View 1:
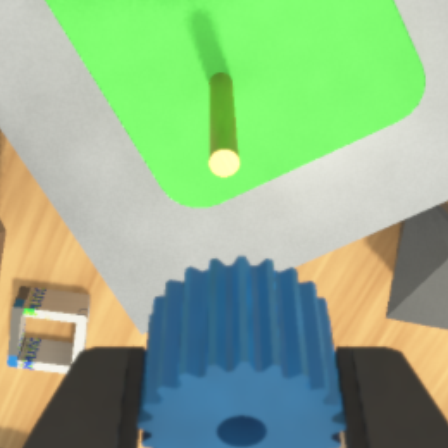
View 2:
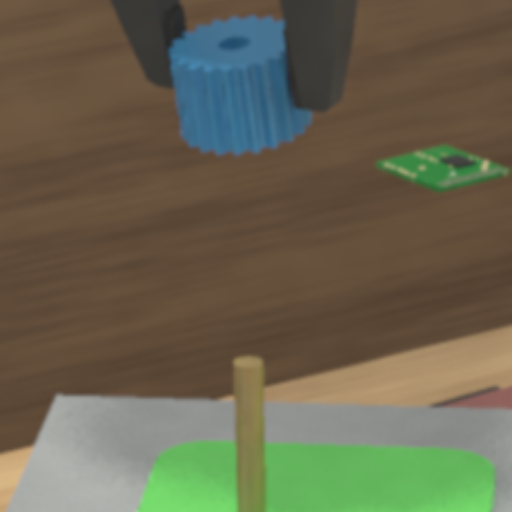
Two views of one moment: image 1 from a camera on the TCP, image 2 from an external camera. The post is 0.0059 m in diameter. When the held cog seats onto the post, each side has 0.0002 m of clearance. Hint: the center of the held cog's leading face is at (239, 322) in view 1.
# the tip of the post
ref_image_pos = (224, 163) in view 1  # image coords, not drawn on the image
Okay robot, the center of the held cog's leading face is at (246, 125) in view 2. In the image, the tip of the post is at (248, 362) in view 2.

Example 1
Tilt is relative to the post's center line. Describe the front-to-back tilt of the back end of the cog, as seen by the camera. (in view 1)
Leaning away from the camera

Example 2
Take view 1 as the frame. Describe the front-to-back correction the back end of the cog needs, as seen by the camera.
Leaning toward the camera
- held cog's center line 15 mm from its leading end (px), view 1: (241, 413)
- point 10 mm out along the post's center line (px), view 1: (225, 187)
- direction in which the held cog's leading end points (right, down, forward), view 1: [0.00, -0.54, 0.84]
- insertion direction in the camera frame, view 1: [-0.02, -0.38, 0.92]
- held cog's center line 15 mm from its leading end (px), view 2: (236, 55)
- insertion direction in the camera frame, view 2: [0.03, 0.98, 0.21]
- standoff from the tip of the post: 49 mm
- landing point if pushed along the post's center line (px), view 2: (252, 363)
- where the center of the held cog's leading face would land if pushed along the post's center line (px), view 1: (230, 164)
